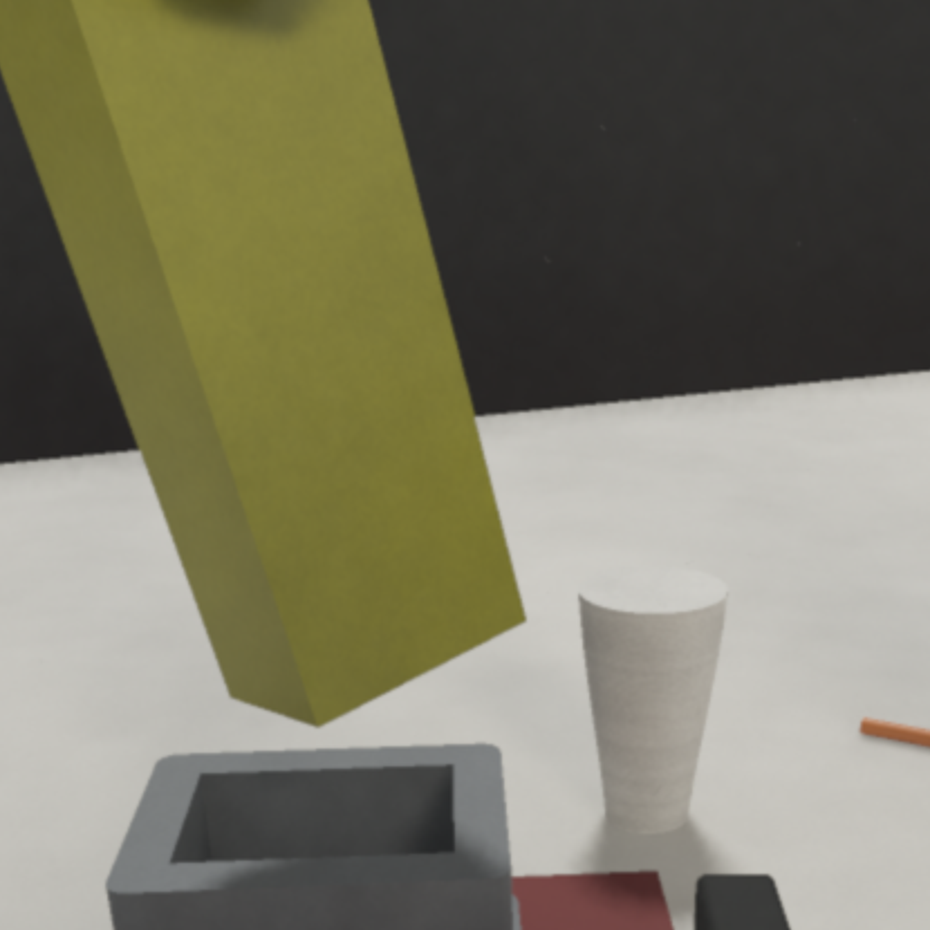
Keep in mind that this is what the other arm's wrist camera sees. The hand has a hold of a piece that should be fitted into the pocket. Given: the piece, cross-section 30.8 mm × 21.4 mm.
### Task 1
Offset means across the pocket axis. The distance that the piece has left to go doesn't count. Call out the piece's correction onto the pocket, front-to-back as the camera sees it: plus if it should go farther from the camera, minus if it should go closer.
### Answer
+5.0 mm

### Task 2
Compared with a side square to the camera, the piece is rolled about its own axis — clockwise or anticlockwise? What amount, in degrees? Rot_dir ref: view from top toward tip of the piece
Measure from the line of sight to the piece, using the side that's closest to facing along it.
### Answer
anticlockwise, 28°

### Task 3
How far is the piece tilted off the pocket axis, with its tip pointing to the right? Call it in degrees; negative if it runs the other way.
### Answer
13

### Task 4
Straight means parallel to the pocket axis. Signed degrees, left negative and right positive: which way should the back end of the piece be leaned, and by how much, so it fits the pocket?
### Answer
+13°

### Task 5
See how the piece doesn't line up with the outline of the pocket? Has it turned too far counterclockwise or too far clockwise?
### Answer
counterclockwise

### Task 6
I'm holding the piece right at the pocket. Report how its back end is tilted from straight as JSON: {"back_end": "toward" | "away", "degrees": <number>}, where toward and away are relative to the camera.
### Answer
{"back_end": "away", "degrees": 2}

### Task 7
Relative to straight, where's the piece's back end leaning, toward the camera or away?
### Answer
It's leaning away from the camera.

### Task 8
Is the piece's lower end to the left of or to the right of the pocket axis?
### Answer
right
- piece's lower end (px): (378, 660)
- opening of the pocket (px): (320, 810)
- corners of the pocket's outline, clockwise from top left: (200, 773), (453, 764), (454, 852), (168, 863)
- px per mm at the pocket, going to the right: 7.7
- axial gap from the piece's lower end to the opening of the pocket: 22.4 mm
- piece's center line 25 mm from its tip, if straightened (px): (364, 454)
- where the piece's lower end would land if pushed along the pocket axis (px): (389, 822)
